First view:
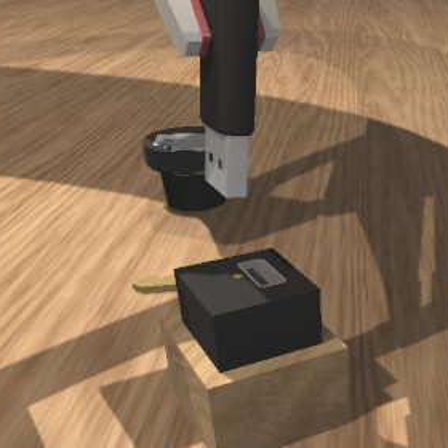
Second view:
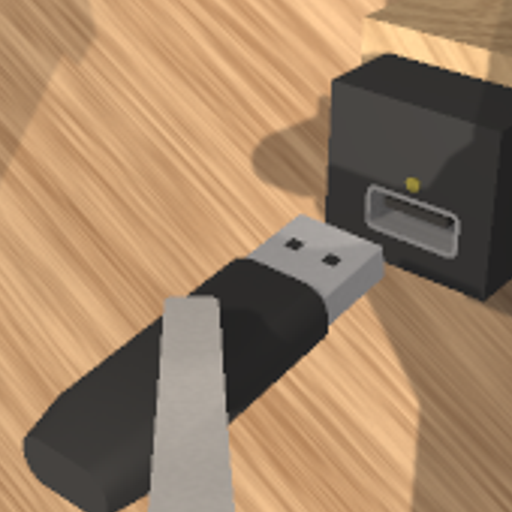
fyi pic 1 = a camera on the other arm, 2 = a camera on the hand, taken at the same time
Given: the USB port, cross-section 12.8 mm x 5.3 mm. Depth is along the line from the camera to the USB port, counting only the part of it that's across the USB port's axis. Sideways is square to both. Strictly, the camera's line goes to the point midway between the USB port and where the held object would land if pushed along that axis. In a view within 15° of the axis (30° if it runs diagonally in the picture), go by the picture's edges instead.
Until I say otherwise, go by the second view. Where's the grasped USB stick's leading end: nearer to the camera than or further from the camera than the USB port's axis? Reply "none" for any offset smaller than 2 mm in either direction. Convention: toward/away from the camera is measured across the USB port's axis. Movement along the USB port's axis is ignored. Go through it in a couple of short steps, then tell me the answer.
The second view: tip at (341, 244), USB port at (411, 220)
The first view: tip at (225, 189), USB port at (261, 272)
Let g be the gap along the axis, d the offset away from the second view's camera, and s the offset downward in the second view
s ≈ -2.4 mm
In the second view it looks 8.3 mm out along the axis: 0.64 g + 0.77 d + 0.01 s = 8.3
In the first view it looks 17.2 mm out along the axis: 0.91 g - 0.16 d + 0.39 s = 17.2
Solving: g = 19.0 mm, d = -5.0 mm
Final answer: nearer
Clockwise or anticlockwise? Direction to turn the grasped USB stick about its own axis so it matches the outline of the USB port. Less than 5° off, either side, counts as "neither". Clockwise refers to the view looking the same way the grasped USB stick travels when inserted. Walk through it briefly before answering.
Across its tip, its midline runs from (301, 227) to (384, 261)
Matched to the USB port, that would run from (301, 227) to (384, 261)
So it's rolled about 0°
Final answer: neither
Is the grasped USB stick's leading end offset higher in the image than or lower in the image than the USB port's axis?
higher
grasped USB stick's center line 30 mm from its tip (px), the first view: (228, 24)
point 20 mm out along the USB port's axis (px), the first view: (253, 183)
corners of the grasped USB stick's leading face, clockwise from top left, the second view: (300, 212), (384, 245), (384, 277), (302, 242)
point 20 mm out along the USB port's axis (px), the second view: (323, 281)
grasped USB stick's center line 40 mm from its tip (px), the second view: (106, 441)
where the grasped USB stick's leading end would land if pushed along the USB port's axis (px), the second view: (426, 188)
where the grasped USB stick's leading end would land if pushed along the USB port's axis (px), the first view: (235, 274)
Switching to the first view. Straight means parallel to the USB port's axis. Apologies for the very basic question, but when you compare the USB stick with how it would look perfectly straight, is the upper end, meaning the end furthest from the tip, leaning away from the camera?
Yes
